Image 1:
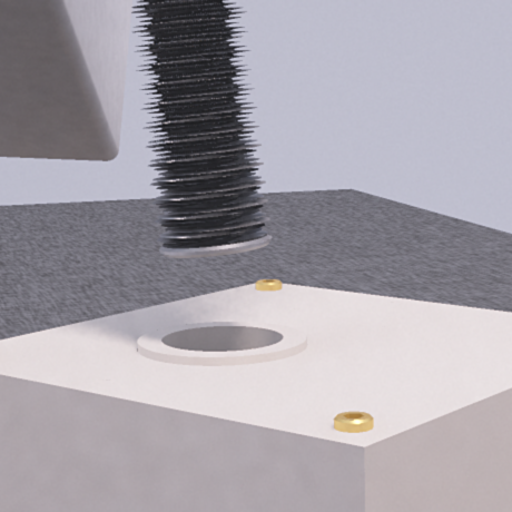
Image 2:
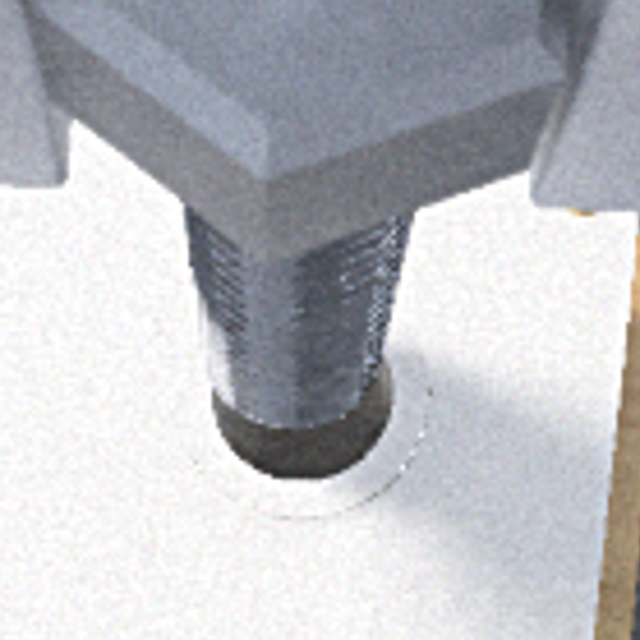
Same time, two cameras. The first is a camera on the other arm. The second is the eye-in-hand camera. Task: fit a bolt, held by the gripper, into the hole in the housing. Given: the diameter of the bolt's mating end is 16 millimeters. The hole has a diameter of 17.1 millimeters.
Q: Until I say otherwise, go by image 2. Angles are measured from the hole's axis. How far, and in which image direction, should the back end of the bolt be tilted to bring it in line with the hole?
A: 5.3° to the left

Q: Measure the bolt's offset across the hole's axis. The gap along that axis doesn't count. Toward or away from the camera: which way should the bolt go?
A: Toward the camera

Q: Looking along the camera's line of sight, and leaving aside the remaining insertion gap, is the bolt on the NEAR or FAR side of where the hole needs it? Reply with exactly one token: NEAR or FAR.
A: FAR
